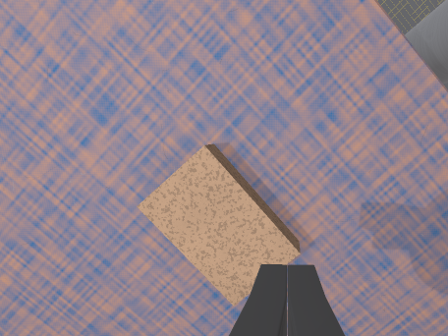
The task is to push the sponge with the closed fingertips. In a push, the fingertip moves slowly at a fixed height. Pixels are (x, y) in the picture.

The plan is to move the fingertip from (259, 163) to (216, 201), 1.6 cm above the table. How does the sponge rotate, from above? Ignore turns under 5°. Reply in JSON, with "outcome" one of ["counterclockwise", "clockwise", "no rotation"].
{"outcome": "counterclockwise"}
